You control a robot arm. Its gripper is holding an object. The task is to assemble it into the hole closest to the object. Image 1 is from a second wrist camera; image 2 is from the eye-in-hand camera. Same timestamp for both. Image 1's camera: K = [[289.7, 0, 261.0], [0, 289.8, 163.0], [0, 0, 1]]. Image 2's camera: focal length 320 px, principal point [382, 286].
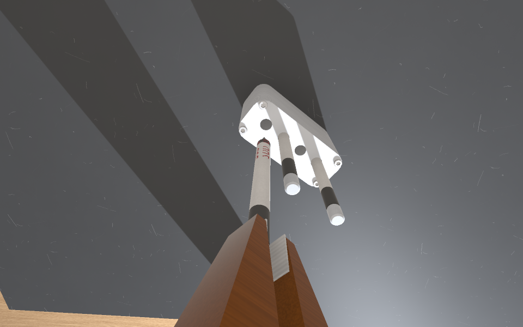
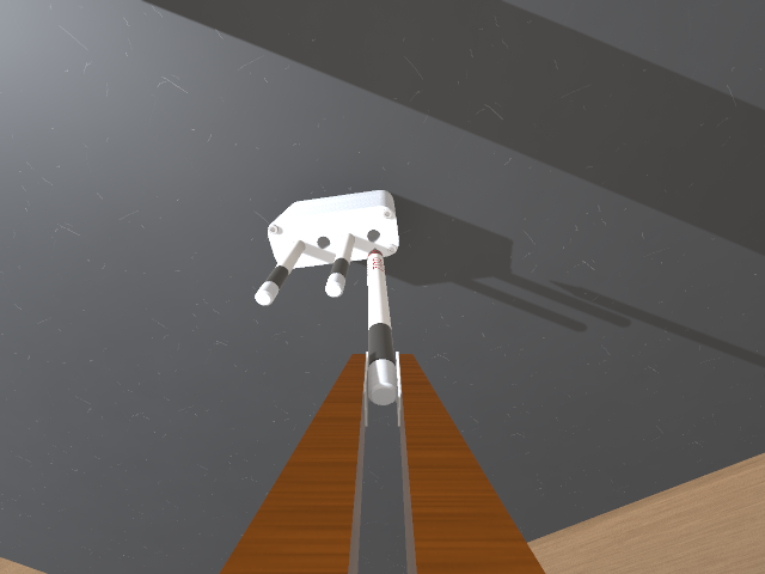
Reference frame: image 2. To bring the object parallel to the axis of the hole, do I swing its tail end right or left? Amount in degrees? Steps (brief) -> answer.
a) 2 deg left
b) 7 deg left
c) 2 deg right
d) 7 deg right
Leading end at [374, 248]
50 mm back along its center line: [377, 285]
If it were straight, that would be at [372, 285]
The difference has a component of 4.3 px right
At about 2.07 px/mm, that's 4.3 / 2.07 = 2.1 mm
Its tail end leans asin(2.1 / 50) = 2° that way, so its leading end points left
Final answer: a
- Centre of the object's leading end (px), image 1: [264, 137]
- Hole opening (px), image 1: [266, 124]
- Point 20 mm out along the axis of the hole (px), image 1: [266, 134]
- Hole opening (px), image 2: [373, 236]
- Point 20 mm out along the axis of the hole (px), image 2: [373, 246]
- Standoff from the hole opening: 27.5 mm
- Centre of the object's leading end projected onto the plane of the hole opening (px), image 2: [375, 234]
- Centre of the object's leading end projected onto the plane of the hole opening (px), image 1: [263, 124]
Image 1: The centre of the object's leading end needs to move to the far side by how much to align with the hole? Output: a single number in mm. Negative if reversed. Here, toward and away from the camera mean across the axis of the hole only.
+0.2
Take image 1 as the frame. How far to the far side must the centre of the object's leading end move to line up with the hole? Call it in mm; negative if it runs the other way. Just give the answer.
+0.2
